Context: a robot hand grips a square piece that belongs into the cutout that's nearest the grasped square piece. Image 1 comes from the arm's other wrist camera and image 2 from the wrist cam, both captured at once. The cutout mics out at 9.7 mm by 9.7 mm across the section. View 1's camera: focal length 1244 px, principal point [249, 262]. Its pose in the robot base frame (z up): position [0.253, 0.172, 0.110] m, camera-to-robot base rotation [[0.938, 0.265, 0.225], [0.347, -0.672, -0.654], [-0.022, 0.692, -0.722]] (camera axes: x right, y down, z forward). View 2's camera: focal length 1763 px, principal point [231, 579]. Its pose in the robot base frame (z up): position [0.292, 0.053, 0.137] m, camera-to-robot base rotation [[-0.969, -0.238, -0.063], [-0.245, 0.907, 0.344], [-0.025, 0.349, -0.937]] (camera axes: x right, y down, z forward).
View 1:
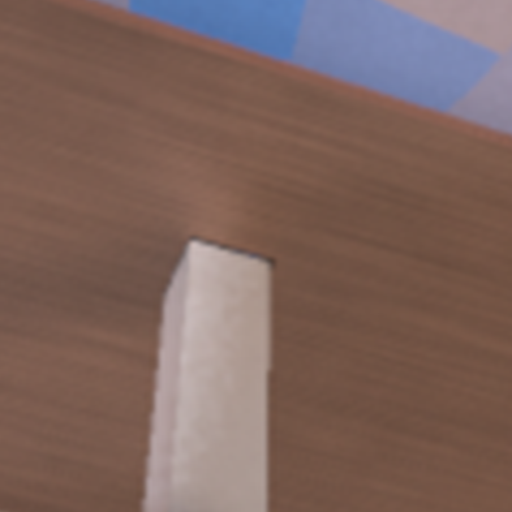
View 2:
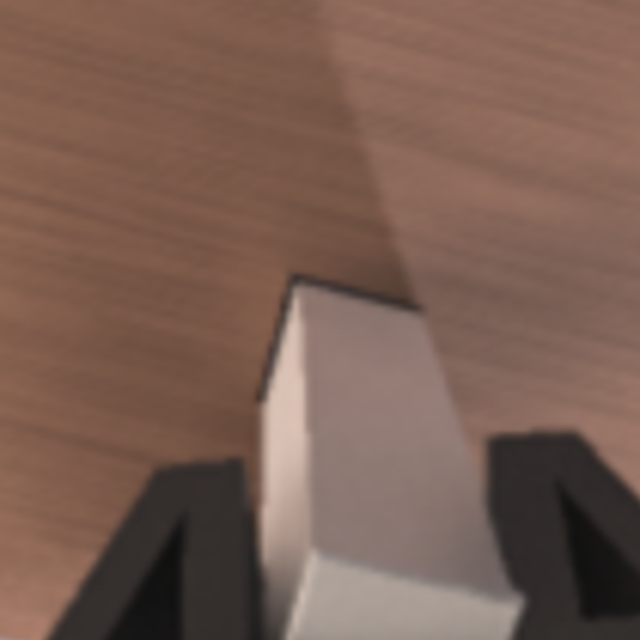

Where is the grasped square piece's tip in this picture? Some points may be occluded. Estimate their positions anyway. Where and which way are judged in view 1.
[216, 277]
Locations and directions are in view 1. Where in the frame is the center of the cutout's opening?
[218, 278]
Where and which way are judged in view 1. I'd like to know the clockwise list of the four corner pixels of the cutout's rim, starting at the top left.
[190, 235], [276, 260], [245, 318], [163, 295]
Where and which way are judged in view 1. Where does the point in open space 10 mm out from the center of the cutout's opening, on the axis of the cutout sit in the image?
[215, 346]
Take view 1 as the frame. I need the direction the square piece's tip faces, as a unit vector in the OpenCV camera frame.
[0.02, -0.69, 0.72]
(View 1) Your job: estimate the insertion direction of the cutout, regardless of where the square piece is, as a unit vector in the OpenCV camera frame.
[0.02, -0.69, 0.72]
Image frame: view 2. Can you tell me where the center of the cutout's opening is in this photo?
[339, 355]
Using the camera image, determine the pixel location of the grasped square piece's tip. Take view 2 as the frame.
[342, 358]
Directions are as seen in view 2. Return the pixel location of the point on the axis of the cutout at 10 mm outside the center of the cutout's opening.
[344, 389]
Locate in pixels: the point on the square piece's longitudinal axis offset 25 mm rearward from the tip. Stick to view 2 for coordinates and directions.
[357, 457]
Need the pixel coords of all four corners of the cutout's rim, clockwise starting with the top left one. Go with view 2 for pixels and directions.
[290, 272], [423, 306], [386, 435], [256, 402]
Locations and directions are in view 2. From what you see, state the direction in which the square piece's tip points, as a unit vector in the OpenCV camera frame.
[0.03, -0.35, 0.94]
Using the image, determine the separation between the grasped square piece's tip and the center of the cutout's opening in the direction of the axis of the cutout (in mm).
0.2
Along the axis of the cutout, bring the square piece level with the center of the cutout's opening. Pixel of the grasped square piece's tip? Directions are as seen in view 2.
[342, 358]
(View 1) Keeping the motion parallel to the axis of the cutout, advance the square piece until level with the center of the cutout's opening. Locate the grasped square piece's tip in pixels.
[216, 276]
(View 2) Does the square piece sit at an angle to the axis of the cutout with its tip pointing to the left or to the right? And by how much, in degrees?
0°
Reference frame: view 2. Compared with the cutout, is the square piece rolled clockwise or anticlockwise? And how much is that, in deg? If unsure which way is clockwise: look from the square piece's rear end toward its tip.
0°
